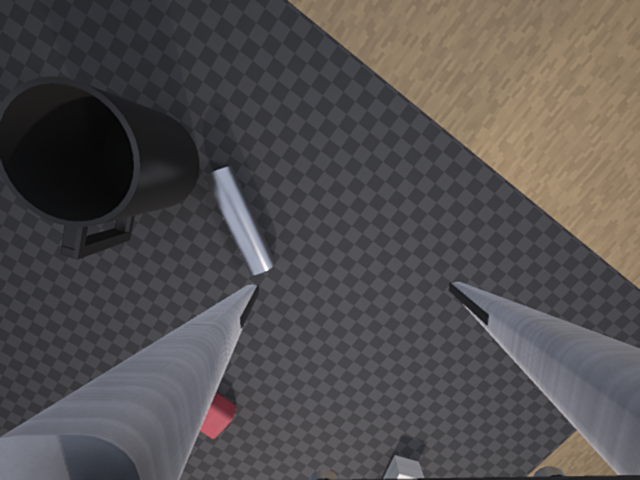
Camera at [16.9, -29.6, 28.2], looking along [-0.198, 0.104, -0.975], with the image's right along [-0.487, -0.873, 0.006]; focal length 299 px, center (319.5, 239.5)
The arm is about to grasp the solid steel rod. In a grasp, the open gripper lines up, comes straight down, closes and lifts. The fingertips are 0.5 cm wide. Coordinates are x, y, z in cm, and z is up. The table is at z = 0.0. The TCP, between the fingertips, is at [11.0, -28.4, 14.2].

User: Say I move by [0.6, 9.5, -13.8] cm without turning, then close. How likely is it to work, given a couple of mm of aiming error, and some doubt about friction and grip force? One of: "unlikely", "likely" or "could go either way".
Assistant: unlikely
